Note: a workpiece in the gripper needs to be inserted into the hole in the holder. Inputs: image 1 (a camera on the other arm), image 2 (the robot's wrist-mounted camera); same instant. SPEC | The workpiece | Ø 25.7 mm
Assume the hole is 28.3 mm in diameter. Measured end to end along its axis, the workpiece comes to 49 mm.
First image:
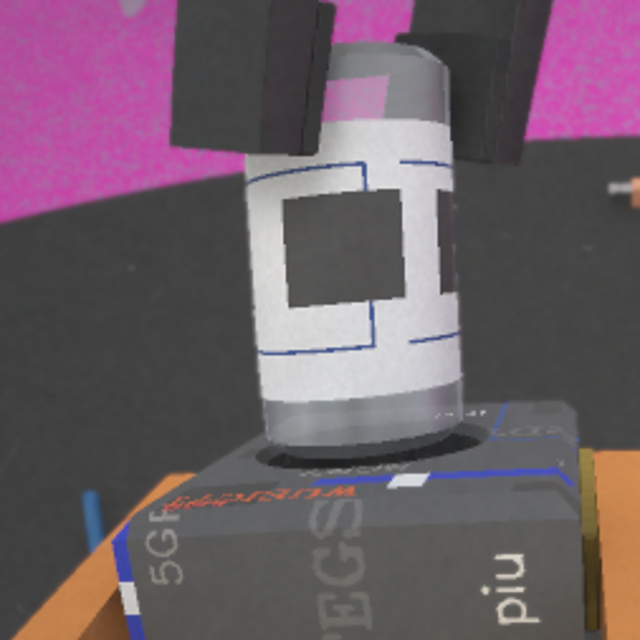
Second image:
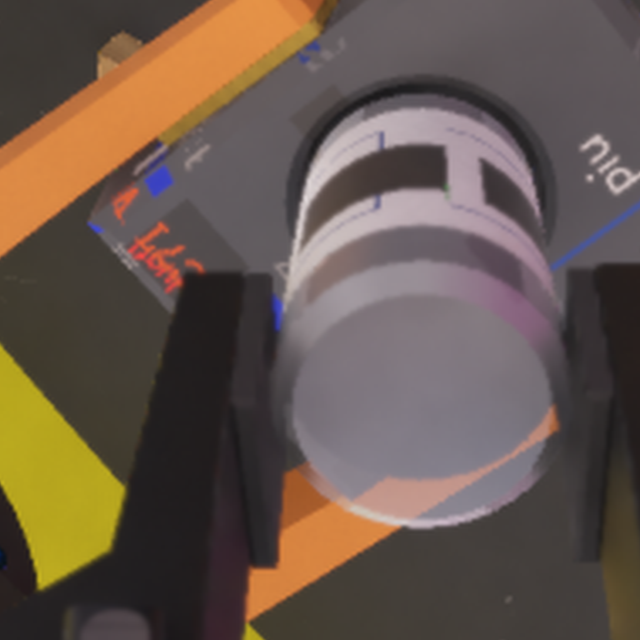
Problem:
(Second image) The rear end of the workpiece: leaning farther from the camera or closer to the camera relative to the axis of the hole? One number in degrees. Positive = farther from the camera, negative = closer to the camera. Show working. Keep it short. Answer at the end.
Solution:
Leading end at [419, 197]
30 mm back along its center line: [420, 311]
If it were straight, that would be at [422, 310]
The difference has a component of 0.9 px farther from the camera
At about 9.54 px/mm, that's 0.9 / 9.54 = 0.1 mm
Its rear end leans asin(0.1 / 30) = 0° that way
Answer: 0
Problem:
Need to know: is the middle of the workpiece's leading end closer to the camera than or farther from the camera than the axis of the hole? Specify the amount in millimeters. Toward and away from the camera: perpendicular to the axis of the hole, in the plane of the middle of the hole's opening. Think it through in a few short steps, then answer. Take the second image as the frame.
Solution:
The second image: leading end at [419, 197], hole at [421, 205]
The first image: leading end at [366, 440], hole at [373, 442]
Let g be the gap along the axis, d the offset away from the second image's camera, and s the offset to the right in the second image
s ≈ -0.2 mm
In the second image it looks -1.0 mm out along the axis: 0.36 g + 0.93 d = -1.0
In the first image it looks 0.3 mm out along the axis: 0.98 g - 0.13 d + 0.11 s = 0.3
Solving: g = 0.2 mm, d = -1.1 mm
Answer: Closer, 1.1 mm
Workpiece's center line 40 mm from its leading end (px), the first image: [347, 133]
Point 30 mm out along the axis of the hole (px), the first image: [358, 210]
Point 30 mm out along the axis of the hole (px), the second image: [425, 320]
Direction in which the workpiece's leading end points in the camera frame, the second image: [-0.04, -0.34, 0.94]
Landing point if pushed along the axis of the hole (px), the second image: [419, 196]
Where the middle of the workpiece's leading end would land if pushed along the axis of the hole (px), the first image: [366, 442]
